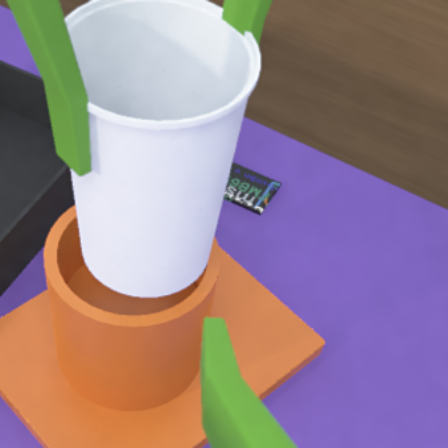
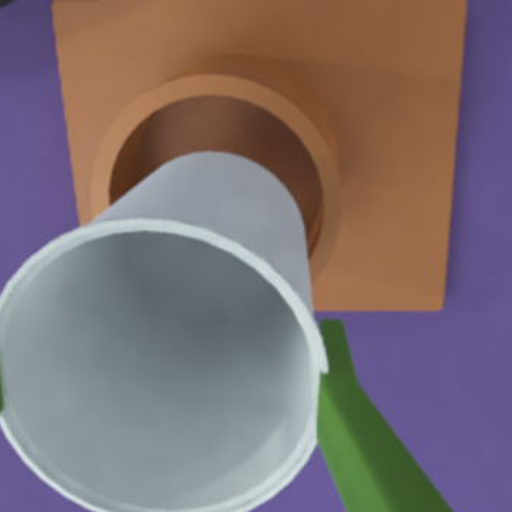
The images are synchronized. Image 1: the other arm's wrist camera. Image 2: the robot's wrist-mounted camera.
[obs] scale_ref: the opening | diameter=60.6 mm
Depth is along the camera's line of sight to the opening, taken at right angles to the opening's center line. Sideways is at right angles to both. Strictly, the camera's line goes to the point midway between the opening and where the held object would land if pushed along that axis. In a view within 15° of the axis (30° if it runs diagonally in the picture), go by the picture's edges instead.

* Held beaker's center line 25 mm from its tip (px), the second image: (203, 273)
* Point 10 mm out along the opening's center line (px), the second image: (211, 217)
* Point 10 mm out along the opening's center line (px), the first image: (133, 237)
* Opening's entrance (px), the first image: (132, 253)
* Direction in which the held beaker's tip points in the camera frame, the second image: [0.03, -0.43, 0.90]
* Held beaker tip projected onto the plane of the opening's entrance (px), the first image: (145, 263)
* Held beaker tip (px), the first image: (146, 245)
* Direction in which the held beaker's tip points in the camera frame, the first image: [-0.05, 0.52, 0.85]
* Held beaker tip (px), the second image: (215, 243)
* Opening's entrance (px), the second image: (216, 207)
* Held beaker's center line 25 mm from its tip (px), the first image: (148, 200)
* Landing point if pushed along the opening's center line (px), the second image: (219, 232)
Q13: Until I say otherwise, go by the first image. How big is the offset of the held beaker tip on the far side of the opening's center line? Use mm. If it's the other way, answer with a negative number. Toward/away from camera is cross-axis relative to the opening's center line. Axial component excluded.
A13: -4.8
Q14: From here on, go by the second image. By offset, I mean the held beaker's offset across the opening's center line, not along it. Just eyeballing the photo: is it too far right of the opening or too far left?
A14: It's too far right.
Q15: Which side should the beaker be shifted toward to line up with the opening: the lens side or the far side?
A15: the lens side
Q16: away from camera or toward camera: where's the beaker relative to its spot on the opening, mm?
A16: away from camera, 6.0 mm
